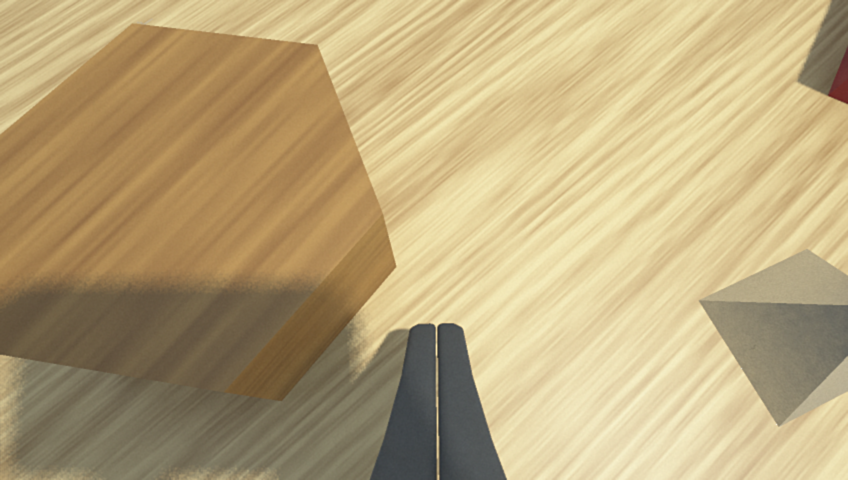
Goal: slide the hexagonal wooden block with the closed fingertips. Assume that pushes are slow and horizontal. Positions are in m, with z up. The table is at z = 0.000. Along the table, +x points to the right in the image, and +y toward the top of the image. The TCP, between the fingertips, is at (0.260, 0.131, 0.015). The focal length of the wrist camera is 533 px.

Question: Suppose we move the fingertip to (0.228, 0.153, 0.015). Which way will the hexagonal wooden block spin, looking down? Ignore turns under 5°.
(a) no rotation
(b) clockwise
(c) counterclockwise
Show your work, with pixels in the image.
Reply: The push goes from (436, 330) to (303, 235).
In the image, it goes mostly left.
The center of mass is at (209, 218). Projected to the push's height, it's at (214, 223).
The push's line passes above the center of mass.
Pushing left, above the center of mass, turns it counterclockwise.
Answer: c

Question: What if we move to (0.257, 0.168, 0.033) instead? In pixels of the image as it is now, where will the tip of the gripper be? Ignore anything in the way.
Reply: (421, 141)
